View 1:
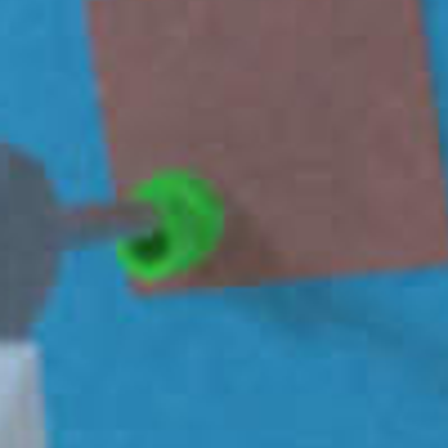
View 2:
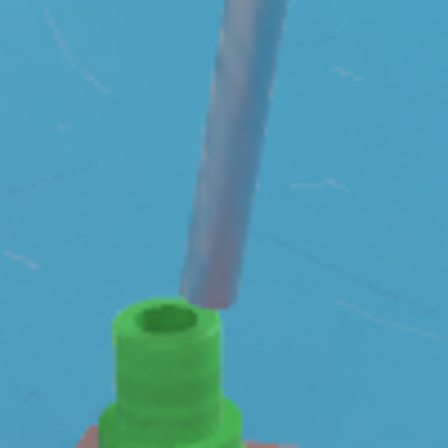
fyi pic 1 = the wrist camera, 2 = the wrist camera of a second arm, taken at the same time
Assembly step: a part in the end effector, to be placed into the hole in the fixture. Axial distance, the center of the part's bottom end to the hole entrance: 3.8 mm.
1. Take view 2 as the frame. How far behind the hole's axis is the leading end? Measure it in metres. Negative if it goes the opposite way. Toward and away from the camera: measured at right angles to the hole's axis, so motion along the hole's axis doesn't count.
-0.0023
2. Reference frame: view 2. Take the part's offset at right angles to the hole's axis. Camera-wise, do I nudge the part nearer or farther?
farther
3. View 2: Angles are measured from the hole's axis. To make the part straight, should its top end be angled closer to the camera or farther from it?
It should be angled farther from the camera.
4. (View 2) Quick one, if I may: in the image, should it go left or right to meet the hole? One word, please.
left
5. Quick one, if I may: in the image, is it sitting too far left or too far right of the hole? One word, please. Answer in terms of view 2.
right
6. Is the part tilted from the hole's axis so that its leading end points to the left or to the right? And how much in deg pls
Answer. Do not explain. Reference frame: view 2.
10° left
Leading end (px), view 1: (141, 218)
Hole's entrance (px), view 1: (147, 244)
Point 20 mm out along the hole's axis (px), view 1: (110, 278)
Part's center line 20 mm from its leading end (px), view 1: (104, 222)
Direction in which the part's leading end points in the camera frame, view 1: [0.10, 0.06, 0.99]
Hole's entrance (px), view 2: (166, 319)
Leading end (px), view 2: (208, 294)
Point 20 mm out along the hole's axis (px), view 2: (159, 142)
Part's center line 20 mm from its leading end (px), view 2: (236, 123)
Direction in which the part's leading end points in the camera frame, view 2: [-0.15, 0.87, 0.46]
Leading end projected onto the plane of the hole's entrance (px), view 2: (209, 327)
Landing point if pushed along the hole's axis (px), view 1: (148, 212)
